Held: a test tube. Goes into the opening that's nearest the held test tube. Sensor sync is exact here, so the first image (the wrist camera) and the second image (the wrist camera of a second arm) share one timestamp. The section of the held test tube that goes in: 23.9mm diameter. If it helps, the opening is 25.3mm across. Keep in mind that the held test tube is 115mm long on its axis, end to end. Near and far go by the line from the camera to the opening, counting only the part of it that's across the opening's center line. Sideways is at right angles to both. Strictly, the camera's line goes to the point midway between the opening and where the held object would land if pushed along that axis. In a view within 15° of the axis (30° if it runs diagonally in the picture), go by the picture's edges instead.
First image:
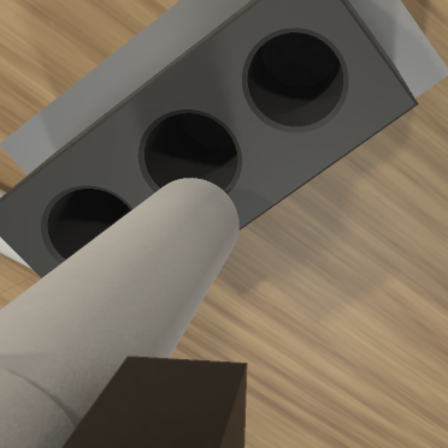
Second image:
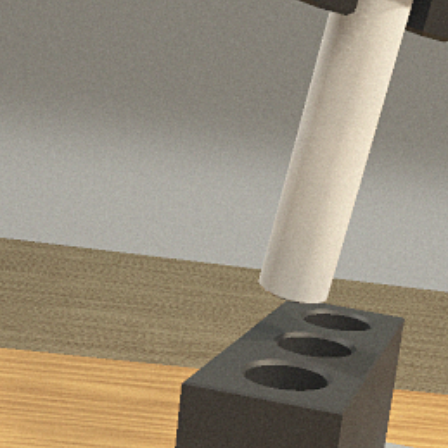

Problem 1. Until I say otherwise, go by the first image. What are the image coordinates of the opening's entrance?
[190, 159]

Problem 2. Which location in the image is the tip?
[193, 223]

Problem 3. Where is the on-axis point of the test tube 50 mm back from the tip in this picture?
[130, 294]

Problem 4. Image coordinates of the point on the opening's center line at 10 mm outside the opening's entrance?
[183, 171]

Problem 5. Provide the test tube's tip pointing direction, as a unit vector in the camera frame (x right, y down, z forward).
[0.02, -0.17, 0.99]

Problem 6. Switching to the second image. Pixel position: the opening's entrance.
[315, 344]

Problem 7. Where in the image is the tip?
[292, 291]

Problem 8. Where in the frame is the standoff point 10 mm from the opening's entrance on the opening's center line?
[318, 316]

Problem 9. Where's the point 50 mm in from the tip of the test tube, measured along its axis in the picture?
[330, 151]

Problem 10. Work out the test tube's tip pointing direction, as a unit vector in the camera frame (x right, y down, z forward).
[-0.29, 0.91, 0.29]

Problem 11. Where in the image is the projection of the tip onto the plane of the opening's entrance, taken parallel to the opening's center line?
[286, 334]

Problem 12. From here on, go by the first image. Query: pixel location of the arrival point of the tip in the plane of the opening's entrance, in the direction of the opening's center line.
[202, 200]

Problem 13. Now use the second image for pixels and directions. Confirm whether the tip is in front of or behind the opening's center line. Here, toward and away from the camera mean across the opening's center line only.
behind

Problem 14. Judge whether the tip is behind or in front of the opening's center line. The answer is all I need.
behind

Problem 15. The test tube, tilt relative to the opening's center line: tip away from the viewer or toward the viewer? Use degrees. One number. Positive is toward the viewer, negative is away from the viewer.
-5

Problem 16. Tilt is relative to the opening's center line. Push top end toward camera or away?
away

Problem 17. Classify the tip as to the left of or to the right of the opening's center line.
left

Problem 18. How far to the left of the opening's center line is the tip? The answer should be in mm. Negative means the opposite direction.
9.9

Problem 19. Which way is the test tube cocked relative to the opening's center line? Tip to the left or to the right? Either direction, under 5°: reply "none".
left
